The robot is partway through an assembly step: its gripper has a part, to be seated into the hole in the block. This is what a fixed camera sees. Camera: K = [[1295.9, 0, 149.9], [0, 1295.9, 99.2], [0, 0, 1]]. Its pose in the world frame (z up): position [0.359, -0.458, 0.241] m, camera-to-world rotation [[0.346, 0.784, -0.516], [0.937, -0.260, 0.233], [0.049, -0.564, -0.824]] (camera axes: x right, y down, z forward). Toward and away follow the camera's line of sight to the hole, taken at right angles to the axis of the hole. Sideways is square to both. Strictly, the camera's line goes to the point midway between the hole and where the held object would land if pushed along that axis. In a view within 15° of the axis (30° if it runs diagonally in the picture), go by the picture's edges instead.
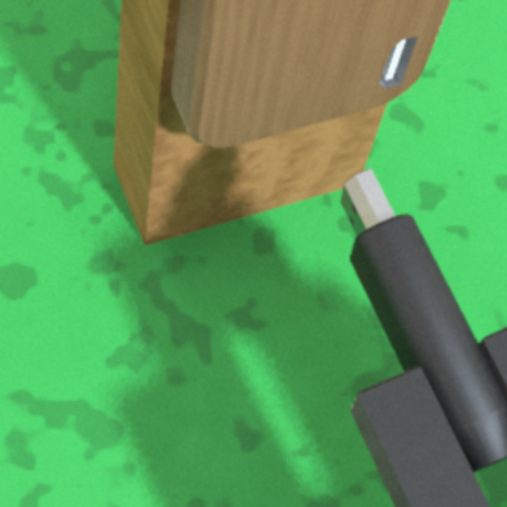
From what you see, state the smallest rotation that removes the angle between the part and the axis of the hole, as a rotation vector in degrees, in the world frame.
[0, -9, -4]
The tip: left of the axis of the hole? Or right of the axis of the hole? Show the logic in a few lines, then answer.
Tip at (354, 186), hole at (397, 63)
Gap along the axis ≈ 20.7 mm
Pushed straight in, it lands at (303, 85)
Its miss has a component of 92.9 px left
Scale that way ≈ 5.91 px/mm
Offset = 92.9 / 5.91 = 15.7 mm
Answer: Left
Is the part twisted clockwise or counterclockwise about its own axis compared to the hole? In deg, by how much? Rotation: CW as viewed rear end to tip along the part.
Counterclockwise, 11 deg
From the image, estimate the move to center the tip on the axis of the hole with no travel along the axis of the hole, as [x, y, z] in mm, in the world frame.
[0.3, 17.8, -1.0]
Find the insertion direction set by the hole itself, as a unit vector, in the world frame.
[-1.00, 0.02, 0.00]
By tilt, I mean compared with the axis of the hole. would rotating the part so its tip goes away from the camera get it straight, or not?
yes
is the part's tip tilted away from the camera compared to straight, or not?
no
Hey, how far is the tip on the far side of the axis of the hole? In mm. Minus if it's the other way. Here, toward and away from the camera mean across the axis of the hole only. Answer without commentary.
-8.4
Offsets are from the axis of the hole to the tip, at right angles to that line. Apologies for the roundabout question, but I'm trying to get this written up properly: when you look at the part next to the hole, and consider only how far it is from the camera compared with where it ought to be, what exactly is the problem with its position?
It's too close to the camera
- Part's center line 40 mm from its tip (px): (471, 420)
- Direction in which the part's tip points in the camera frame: [-0.38, -0.85, 0.37]
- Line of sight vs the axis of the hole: 62 deg
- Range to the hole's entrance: 22.8 cm
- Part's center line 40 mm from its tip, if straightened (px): (467, 413)
